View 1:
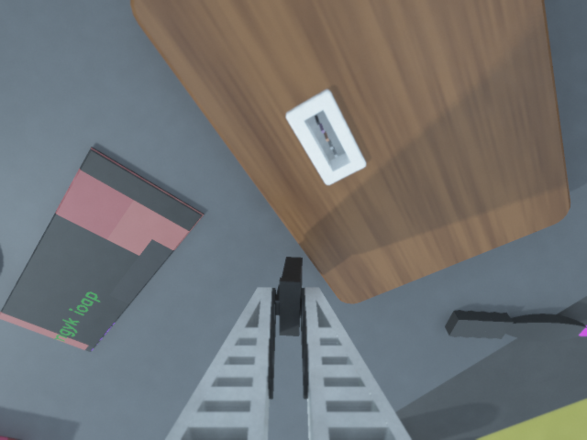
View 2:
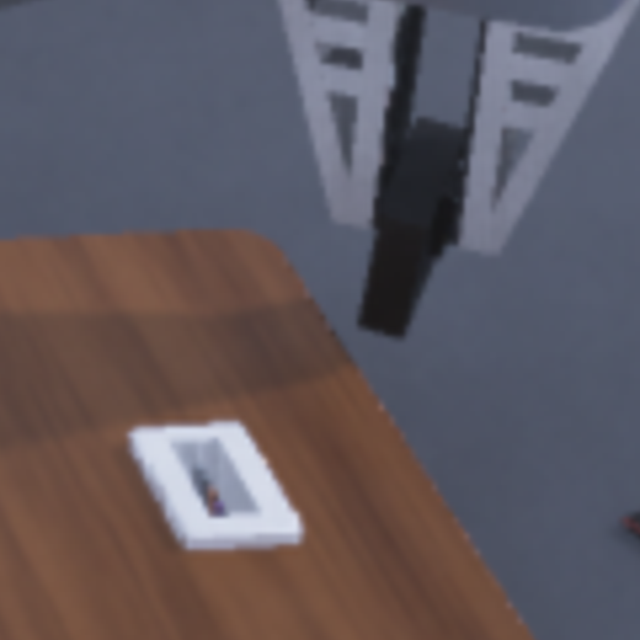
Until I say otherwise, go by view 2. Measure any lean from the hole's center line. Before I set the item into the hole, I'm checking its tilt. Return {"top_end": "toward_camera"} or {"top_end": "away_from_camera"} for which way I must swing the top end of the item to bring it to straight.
{"top_end": "away_from_camera"}
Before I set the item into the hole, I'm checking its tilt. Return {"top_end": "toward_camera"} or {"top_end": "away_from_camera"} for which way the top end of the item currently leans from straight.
{"top_end": "toward_camera"}
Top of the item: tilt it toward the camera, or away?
Away
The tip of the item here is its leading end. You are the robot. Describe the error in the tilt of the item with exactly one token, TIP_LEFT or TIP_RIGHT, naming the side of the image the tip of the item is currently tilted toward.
TIP_LEFT
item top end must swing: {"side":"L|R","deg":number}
{"side":"L","deg":4}
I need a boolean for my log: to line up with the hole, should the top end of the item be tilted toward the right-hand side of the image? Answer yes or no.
no
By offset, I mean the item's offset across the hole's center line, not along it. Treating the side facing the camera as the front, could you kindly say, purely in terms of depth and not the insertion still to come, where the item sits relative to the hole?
Behind it
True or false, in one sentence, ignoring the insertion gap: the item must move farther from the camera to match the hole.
False, it must not move farther from the camera.
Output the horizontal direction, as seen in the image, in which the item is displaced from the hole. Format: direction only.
right
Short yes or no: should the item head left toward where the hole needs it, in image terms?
Yes
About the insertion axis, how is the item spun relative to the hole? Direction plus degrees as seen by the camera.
CW 30°
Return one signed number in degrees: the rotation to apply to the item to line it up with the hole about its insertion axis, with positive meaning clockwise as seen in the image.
-30
